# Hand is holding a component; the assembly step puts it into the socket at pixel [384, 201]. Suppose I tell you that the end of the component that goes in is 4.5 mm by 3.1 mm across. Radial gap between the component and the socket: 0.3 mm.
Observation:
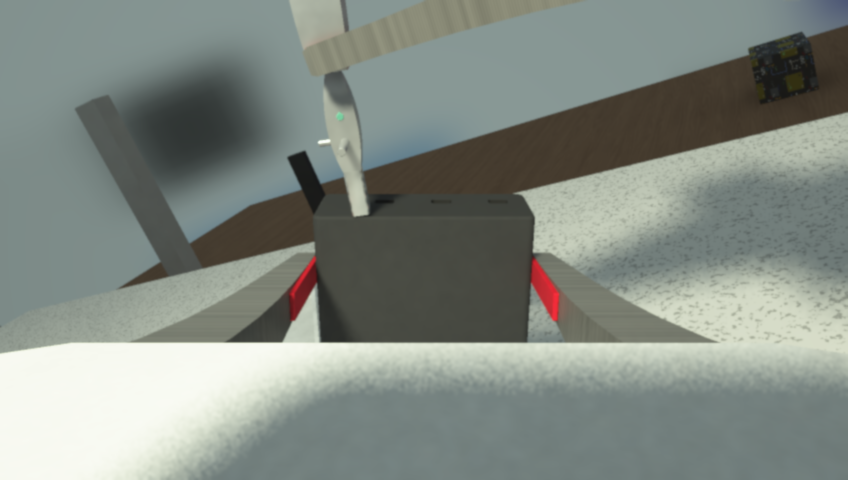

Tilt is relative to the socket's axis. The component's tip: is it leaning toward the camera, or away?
away
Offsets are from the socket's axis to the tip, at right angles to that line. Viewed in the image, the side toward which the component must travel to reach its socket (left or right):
Right
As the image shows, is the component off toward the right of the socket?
No
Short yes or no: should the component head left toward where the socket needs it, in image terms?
No
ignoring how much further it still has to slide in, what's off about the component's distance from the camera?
it's too close
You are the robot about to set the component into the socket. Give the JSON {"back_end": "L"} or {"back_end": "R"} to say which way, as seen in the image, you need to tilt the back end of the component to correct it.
{"back_end": "R"}
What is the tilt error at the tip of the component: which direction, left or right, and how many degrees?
Right, 9°
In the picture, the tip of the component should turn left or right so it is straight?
left
